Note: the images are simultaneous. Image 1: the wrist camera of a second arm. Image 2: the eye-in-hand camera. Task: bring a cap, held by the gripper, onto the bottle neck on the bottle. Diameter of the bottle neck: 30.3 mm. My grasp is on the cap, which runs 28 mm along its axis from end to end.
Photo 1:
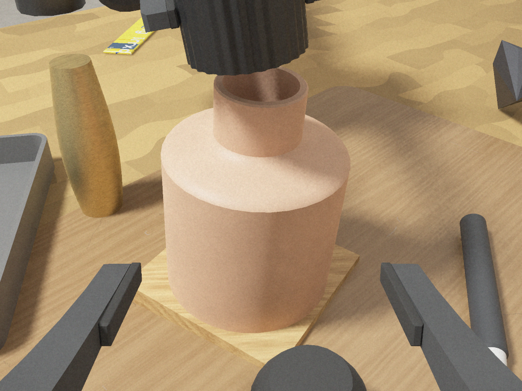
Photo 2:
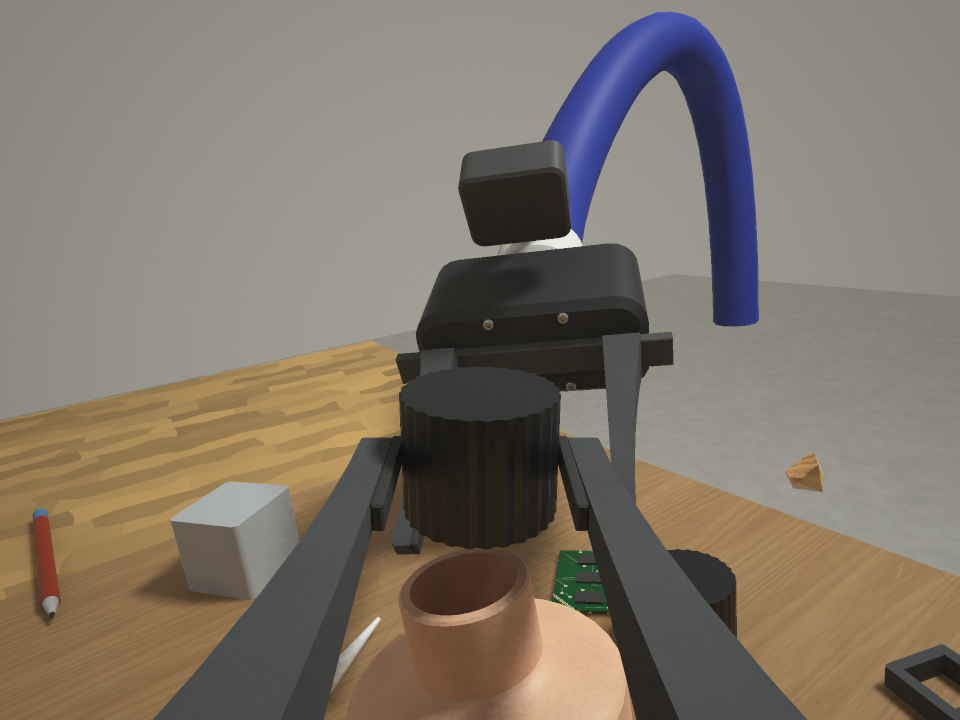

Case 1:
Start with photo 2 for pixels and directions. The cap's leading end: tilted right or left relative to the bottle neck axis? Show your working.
Leading end at (479, 505)
20 mm back along its center line: (479, 426)
If it were straight, that would be at (464, 424)
The difference has a component of 15.0 px right
At about 4.43 px/mm, that's 15.0 / 4.43 = 3.4 mm
Its tail end leans asin(3.4 / 20) = 10° that way, so its leading end points left
=> left

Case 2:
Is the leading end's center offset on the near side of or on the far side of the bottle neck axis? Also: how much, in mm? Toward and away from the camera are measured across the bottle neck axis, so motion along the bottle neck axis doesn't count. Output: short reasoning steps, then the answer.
Photo 2: leading end at (479, 505), bottle neck at (463, 581)
Photo 1: leading end at (247, 50), bottle neck at (261, 82)
Let g be the gap along the axis, d the offset away from photo 2's camera, and s the offset to the right in photo 2
s ≈ 7.2 mm
In photo 2 it looks 15.4 mm out along the axis: 0.86 g + 0.5 d - 0.01 s = 15.4
In photo 1 it looks 8.8 mm out along the axis: 0.89 g - 0.42 d - 0.14 s = 8.8
Solving: g = 14.1 mm, d = 6.6 mm
=> far side, 6.6 mm

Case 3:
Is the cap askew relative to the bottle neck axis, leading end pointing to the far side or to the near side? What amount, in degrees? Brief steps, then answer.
If it were straight, the cap would be seen about 66° from end-on
It's seen about 60° from end-on
Its tail end leans 66 - 60 = 6° to the near side, so its leading end points to the far side
=> far side, 6°
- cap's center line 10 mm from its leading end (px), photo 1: (242, 16)
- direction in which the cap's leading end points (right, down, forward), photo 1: [0.13, 0.81, 0.57]
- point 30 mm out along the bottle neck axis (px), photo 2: (437, 457)
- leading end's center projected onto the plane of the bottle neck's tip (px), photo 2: (490, 560)
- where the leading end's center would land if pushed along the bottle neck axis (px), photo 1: (245, 94)
